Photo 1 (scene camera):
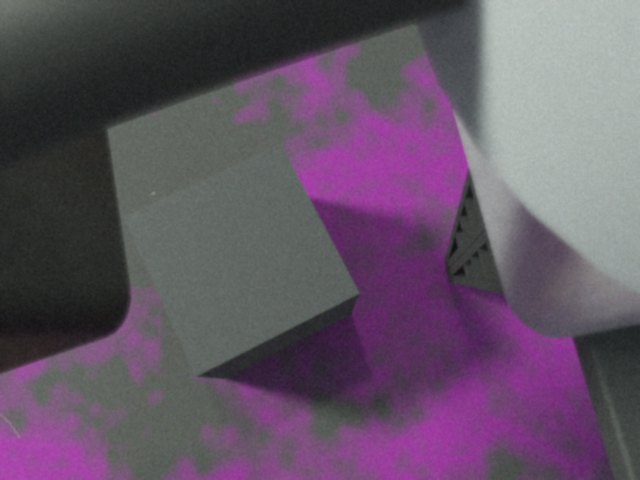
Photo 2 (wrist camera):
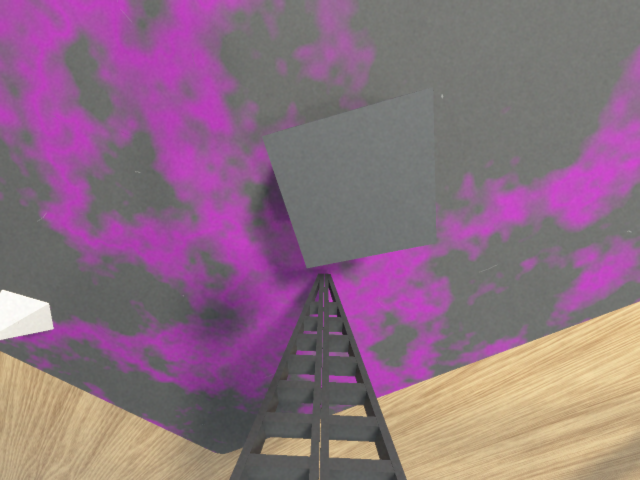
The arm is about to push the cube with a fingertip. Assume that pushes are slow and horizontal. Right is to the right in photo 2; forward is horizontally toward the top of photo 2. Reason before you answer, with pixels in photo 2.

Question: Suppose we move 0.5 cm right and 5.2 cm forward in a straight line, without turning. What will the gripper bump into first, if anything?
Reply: Path of the gripper's tip: [324, 276] to [335, 191]
Height above the table: 0.5 cm to 0.5 cm
After 3.1 cm, a finger hits the cube at [306, 268].
Answer: The cube
